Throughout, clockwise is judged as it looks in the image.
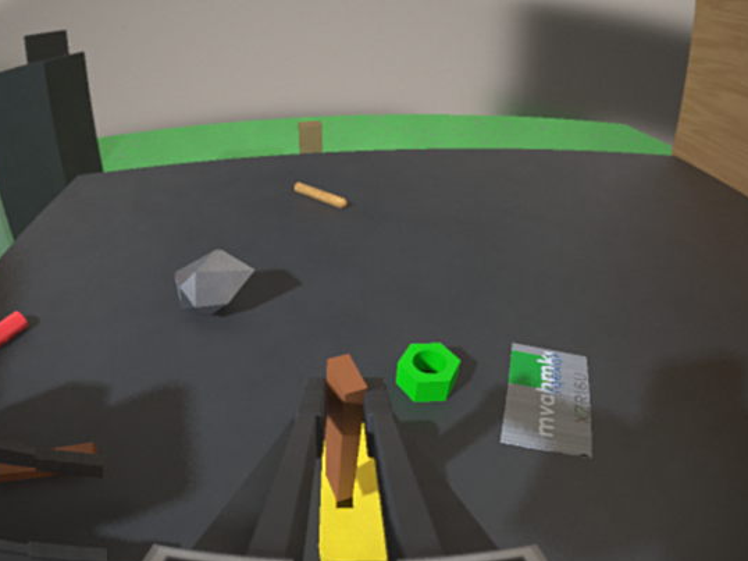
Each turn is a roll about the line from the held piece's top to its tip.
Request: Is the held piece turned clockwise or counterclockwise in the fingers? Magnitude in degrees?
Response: 21° counterclockwise
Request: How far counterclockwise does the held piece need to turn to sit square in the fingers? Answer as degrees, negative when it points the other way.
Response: -21
